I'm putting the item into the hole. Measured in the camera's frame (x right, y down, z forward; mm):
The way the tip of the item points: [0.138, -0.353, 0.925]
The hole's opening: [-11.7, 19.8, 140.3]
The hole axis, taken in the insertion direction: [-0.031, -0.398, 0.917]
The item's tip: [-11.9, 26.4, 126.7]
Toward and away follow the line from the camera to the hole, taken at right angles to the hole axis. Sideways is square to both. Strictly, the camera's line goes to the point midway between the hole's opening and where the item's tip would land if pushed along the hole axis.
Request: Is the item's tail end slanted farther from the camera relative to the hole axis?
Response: no
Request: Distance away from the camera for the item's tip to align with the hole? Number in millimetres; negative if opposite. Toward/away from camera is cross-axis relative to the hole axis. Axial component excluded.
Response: -0.7
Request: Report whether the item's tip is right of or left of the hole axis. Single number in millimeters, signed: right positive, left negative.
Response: -0.6
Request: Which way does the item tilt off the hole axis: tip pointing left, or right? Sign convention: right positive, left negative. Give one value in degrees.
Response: 10
